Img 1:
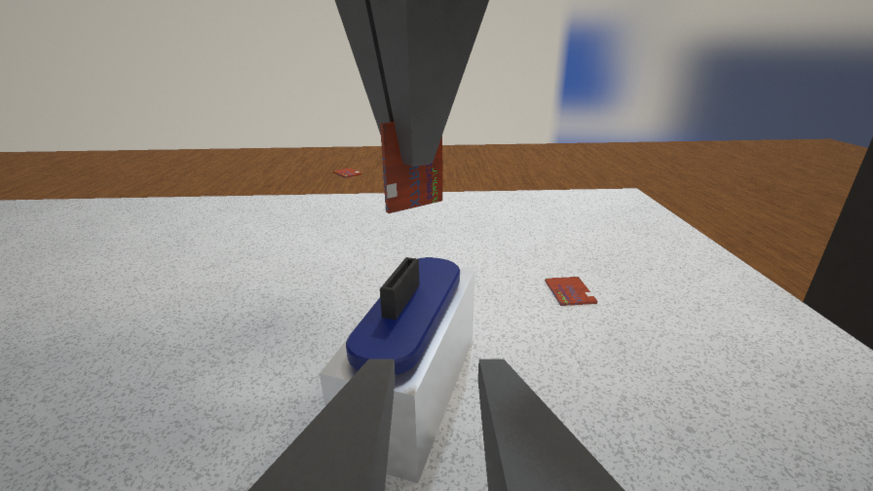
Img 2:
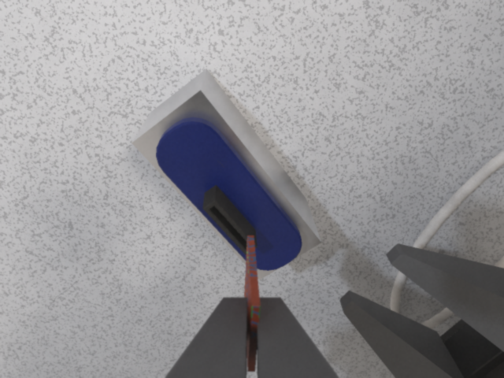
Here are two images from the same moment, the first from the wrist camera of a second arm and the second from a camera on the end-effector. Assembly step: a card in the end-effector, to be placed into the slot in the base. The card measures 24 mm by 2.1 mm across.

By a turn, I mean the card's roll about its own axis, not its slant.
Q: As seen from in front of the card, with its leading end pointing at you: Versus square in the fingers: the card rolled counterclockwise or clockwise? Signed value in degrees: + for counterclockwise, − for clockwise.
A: 3
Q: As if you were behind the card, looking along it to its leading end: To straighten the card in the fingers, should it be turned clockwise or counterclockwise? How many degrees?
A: Counterclockwise, 3°
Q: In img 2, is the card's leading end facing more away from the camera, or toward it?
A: Away
